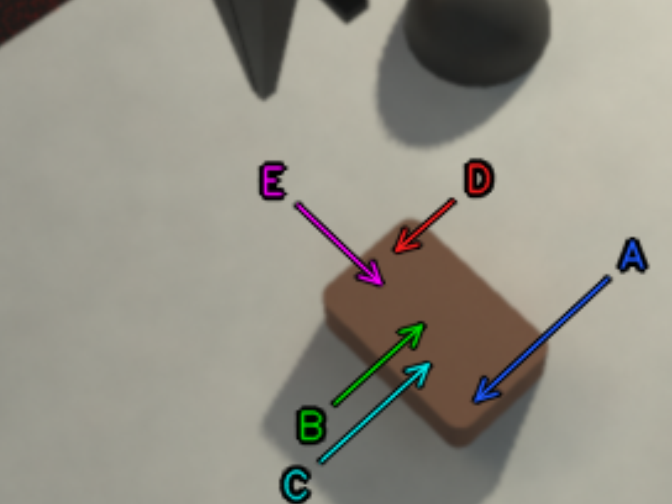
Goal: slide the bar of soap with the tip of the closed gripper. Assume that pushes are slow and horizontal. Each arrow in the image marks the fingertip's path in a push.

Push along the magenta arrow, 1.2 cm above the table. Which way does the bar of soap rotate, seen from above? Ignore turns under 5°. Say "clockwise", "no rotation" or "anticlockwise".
no rotation
